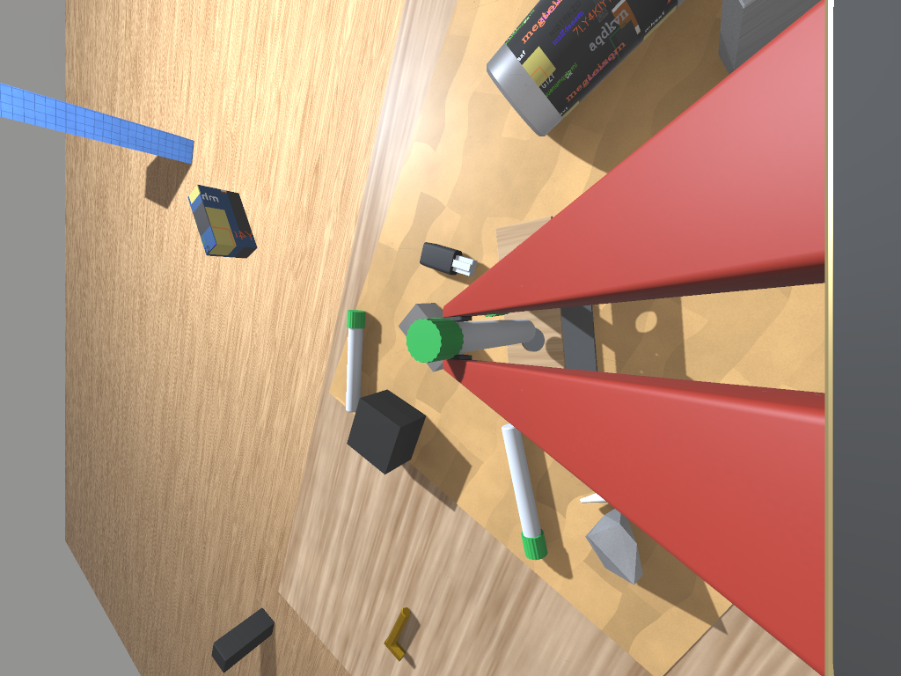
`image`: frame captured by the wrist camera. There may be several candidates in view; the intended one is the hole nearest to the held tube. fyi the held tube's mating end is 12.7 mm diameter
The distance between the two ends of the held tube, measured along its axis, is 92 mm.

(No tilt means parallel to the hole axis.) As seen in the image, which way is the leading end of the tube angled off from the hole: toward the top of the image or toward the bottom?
bottom

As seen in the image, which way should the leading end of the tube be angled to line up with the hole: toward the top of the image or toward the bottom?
top

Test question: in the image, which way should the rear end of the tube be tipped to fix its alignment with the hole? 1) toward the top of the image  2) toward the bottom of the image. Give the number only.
2

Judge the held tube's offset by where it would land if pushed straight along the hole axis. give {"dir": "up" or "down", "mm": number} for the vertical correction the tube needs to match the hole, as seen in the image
{"dir": "down", "mm": 5.9}

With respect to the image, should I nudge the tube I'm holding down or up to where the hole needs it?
down

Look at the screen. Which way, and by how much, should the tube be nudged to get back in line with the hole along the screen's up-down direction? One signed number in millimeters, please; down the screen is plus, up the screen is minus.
+5.9 mm
